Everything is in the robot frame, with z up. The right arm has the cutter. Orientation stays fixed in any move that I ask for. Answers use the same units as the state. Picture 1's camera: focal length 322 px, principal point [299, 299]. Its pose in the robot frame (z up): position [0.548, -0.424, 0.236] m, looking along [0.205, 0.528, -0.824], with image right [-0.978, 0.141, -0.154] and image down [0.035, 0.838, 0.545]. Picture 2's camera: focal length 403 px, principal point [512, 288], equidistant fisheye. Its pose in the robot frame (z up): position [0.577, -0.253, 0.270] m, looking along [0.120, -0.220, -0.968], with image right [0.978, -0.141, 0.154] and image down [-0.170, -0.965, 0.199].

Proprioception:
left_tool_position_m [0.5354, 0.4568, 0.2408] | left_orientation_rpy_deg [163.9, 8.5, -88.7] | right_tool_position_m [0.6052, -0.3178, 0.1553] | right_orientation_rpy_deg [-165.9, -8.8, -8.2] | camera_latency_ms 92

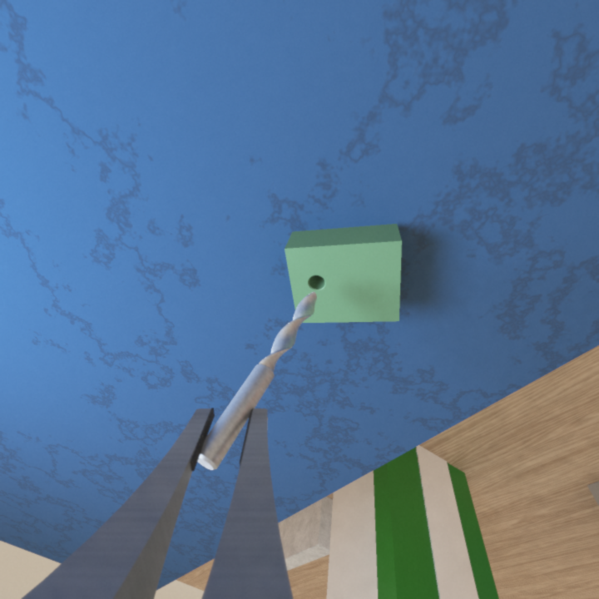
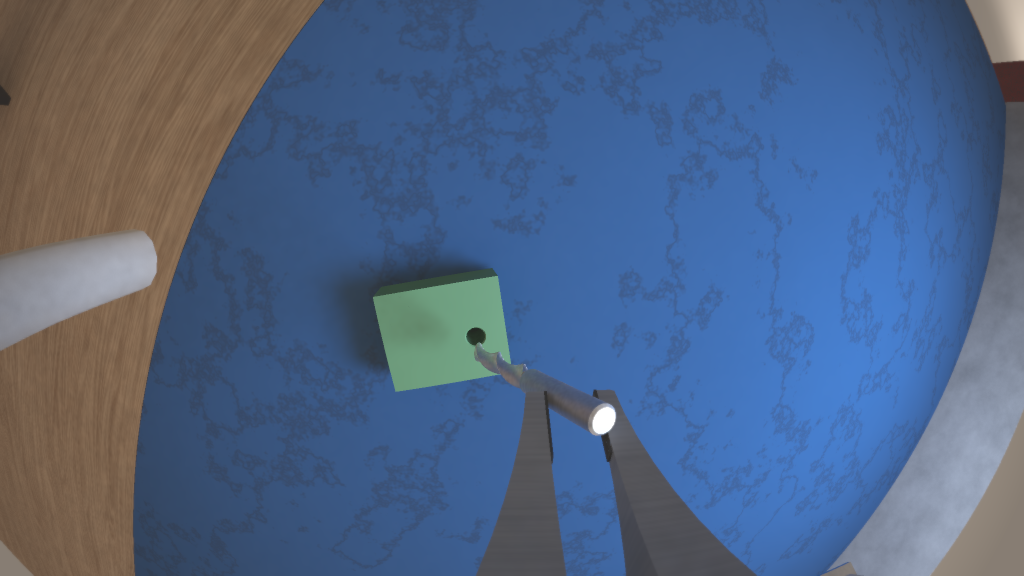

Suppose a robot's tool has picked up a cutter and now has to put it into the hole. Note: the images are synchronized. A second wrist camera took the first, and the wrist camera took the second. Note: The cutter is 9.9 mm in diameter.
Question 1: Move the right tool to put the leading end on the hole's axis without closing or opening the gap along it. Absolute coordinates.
[0.6054, -0.3164, 0.1553]

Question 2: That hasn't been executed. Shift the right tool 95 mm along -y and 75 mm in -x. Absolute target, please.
[0.5302, -0.4128, 0.1553]
